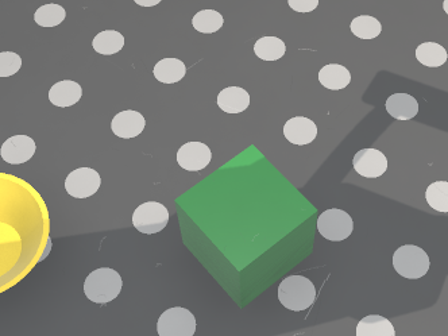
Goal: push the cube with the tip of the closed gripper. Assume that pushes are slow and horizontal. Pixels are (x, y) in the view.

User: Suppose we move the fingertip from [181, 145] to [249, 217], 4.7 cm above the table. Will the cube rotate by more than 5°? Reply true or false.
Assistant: false
